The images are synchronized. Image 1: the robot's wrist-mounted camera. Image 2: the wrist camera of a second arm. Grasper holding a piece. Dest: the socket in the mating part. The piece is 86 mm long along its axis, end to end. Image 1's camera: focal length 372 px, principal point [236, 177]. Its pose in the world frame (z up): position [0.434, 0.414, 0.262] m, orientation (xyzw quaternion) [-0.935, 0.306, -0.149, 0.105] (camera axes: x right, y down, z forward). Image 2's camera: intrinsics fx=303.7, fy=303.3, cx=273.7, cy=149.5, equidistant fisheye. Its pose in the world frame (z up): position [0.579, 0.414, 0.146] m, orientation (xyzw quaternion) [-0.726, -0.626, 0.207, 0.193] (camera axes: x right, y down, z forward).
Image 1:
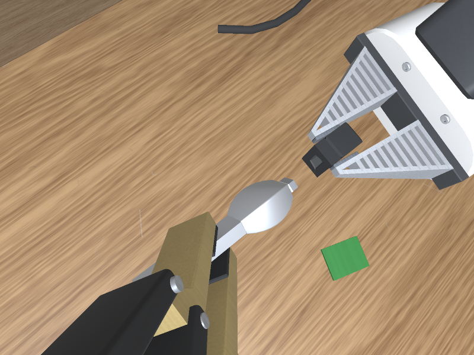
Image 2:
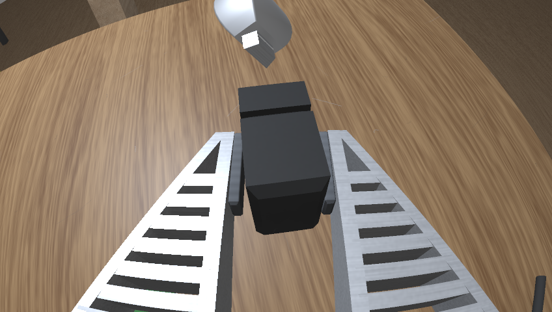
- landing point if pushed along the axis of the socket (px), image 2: [270, 108]
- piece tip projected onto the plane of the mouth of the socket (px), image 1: [318, 160]
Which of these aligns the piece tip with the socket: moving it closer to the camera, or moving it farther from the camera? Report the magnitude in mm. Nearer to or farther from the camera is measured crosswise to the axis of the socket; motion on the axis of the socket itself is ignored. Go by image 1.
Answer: 3 mm farther
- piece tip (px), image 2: [261, 55]
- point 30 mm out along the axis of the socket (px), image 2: [260, 42]
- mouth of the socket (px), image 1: [315, 161]
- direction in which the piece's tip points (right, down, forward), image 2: [0.15, 0.83, -0.53]
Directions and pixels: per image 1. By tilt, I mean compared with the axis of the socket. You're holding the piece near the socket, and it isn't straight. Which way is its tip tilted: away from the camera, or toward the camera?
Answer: away
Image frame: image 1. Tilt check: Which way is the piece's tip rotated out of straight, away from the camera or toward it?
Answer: The tip is rotated 3° away from the camera.
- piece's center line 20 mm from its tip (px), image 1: [261, 205]
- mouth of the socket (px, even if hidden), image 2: [272, 117]
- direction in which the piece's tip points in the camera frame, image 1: [0.75, -0.55, 0.36]
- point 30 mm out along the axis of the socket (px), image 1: [272, 194]
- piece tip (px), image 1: [290, 181]
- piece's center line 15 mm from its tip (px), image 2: [255, 24]
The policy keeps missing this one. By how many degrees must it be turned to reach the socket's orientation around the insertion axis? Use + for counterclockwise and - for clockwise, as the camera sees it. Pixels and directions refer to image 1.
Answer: 35°
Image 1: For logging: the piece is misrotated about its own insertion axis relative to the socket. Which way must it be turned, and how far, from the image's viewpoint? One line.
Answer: counterclockwise 35 degrees
